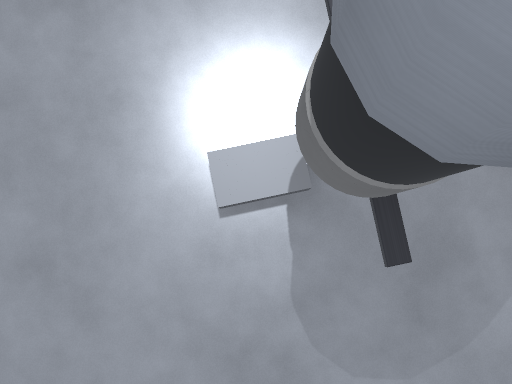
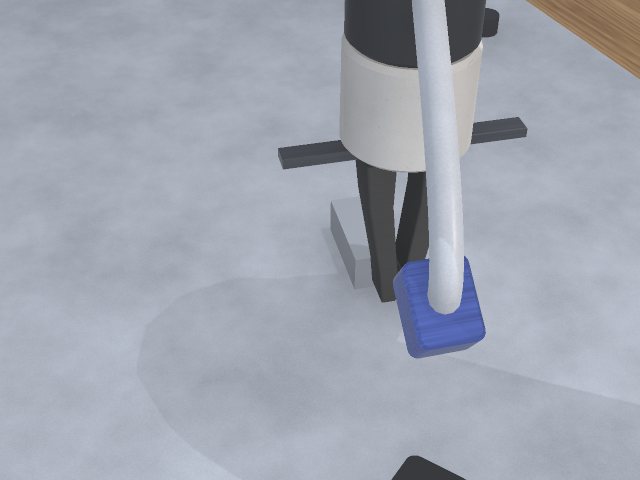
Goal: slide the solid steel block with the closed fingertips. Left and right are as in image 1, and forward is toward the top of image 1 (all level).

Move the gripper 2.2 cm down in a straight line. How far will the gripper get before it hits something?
About 1.6 cm
